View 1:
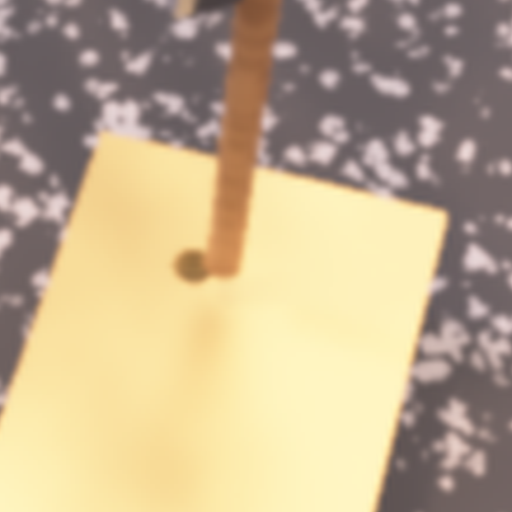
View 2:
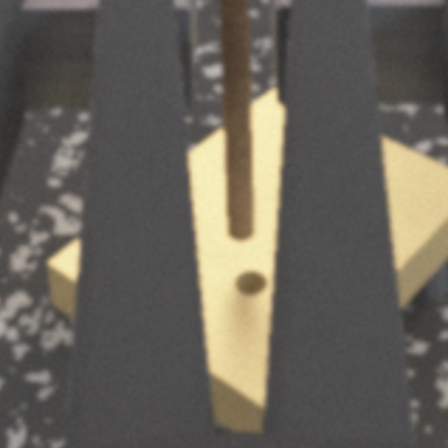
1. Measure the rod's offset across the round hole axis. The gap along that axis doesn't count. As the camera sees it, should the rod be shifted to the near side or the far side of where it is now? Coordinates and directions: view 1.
the far side
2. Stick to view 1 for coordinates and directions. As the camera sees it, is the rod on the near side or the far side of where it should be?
the near side
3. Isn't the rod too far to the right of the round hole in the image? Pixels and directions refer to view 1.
Yes
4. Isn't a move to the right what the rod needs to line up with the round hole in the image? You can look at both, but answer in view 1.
No
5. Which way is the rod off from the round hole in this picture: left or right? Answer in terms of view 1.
right
